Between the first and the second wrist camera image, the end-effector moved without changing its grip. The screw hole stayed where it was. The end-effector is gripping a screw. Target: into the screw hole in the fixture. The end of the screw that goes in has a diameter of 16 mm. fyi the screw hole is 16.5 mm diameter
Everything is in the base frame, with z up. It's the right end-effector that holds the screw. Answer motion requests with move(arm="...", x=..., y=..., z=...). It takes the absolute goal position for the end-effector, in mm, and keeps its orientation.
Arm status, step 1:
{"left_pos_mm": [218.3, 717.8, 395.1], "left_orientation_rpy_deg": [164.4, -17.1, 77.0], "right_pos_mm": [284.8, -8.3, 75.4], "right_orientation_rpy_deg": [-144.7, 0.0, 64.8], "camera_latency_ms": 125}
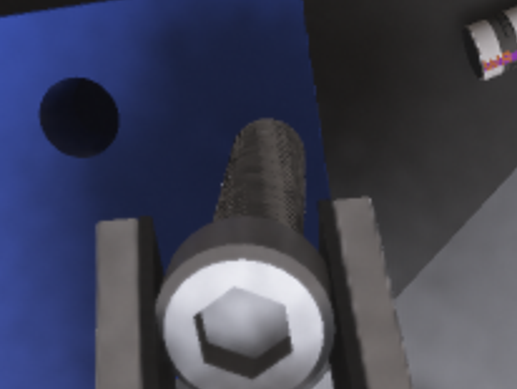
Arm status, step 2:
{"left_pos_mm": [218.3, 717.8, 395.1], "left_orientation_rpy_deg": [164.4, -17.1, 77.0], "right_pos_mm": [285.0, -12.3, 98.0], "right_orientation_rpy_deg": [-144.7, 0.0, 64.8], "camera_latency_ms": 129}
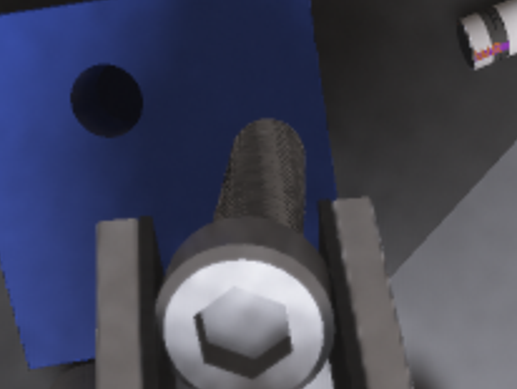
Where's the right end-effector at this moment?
[285.0, -12.3, 98.0]
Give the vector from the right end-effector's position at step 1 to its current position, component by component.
[0.2, -4.0, 22.6]
